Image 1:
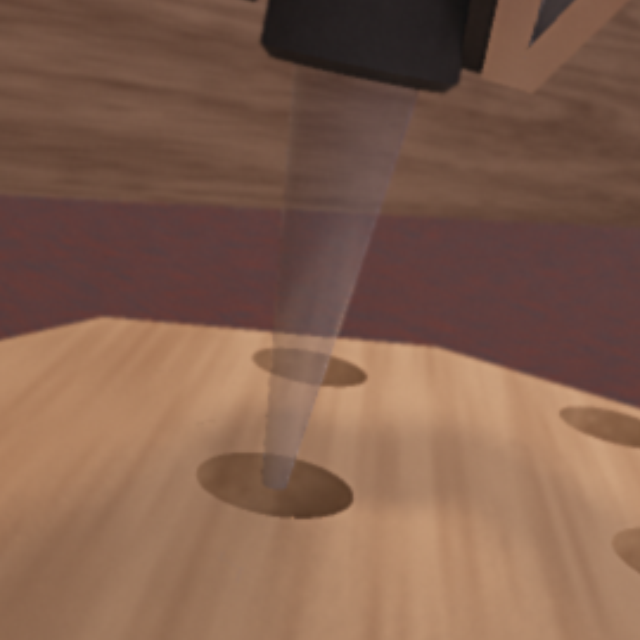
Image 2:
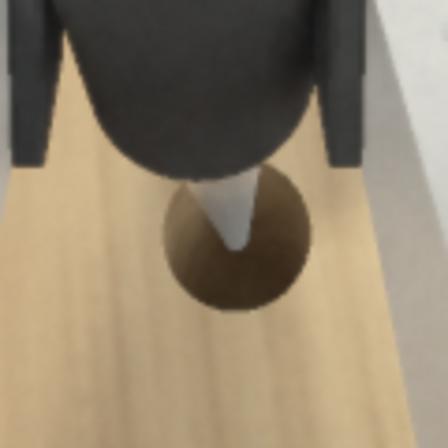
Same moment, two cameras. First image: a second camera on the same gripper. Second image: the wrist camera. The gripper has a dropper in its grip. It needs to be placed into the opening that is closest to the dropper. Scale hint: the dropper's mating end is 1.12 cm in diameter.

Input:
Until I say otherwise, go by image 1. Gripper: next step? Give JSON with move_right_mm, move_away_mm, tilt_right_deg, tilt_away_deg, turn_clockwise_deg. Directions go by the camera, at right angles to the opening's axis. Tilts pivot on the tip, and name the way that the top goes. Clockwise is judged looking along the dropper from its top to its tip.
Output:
{"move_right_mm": 0.2, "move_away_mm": 0.6, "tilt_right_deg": 0, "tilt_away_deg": 0, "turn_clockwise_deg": 0}
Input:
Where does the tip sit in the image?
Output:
(273, 484)
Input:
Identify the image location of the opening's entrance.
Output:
(275, 483)
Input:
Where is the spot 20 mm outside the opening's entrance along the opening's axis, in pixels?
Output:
(319, 269)
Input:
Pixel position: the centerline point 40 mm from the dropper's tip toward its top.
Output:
(363, 45)
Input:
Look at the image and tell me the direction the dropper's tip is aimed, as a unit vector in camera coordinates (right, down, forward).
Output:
[-0.21, 0.97, 0.10]
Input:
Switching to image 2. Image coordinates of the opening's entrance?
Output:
(236, 232)
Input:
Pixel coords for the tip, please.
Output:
(235, 237)
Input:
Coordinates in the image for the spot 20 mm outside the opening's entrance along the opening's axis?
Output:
(220, 151)
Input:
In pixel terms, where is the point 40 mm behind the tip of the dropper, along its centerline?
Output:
(198, 56)
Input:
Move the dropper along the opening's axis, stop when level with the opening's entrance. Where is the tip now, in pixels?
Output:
(236, 238)
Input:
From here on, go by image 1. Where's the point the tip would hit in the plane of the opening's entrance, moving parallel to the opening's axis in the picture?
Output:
(273, 485)
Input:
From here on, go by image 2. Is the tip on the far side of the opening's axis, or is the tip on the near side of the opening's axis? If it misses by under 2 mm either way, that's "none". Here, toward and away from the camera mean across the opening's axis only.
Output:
none
